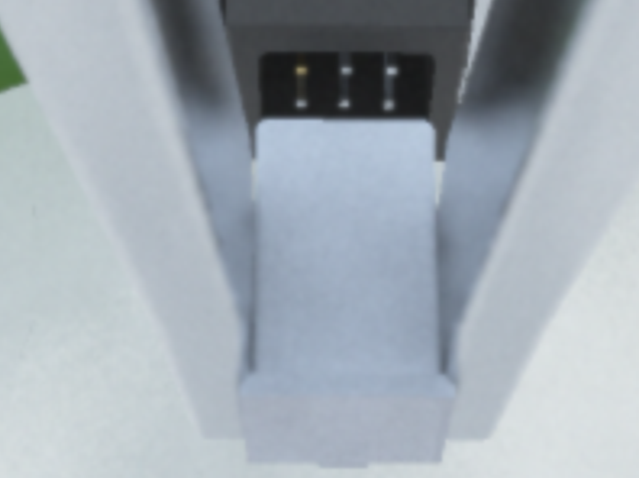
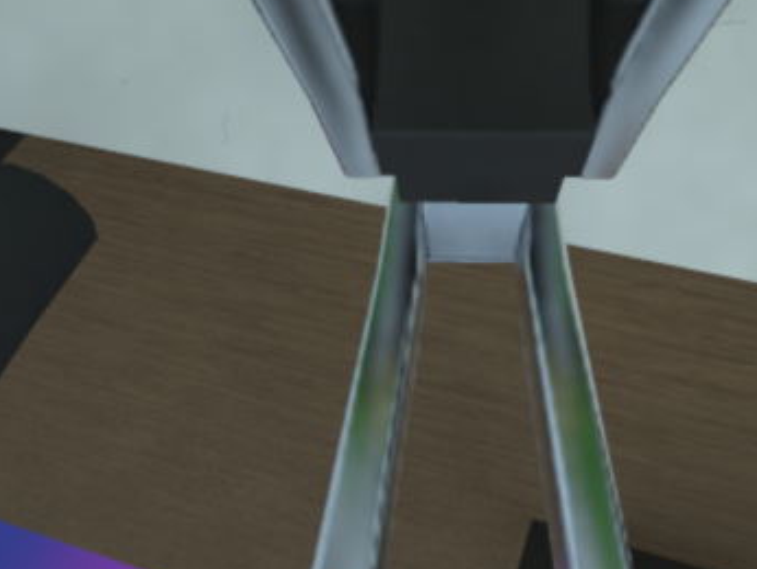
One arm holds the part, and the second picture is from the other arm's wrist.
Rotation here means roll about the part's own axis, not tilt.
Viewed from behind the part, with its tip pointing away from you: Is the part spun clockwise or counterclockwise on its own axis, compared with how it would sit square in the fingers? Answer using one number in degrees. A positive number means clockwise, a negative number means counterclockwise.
0
